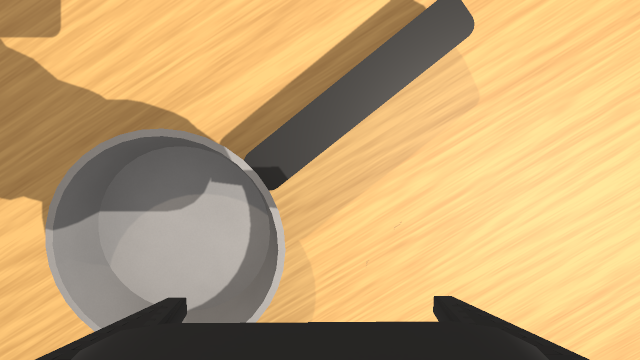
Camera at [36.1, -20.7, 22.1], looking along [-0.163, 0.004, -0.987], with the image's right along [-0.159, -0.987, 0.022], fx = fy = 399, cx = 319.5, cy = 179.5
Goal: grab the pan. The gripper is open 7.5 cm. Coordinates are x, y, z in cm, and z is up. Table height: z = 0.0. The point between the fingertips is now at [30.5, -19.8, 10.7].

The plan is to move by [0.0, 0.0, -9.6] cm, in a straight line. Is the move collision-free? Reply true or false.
true
